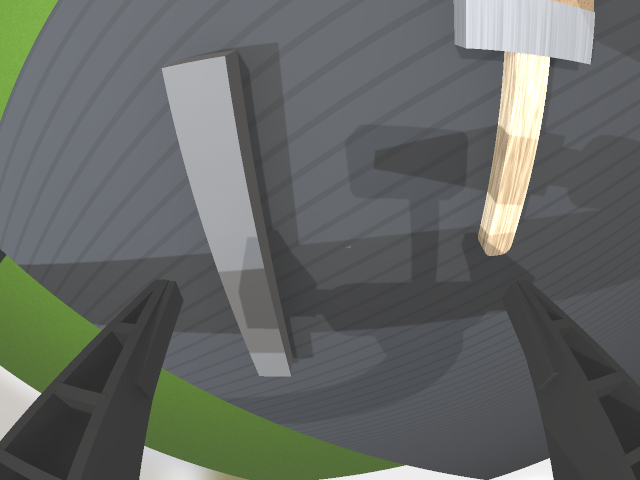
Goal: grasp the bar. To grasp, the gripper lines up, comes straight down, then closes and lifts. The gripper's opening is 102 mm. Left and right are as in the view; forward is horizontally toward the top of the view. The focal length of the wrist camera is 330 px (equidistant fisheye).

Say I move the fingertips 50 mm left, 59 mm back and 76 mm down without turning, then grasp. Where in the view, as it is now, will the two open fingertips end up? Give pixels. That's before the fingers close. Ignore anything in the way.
(169, 260) and (336, 263)

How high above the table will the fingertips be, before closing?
5 mm

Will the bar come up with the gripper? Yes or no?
Yes

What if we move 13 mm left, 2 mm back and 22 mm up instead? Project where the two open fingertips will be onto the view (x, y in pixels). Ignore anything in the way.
(122, 351) and (492, 357)

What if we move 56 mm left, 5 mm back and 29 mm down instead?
(91, 242) and (330, 245)

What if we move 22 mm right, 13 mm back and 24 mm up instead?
(246, 389) and (564, 365)
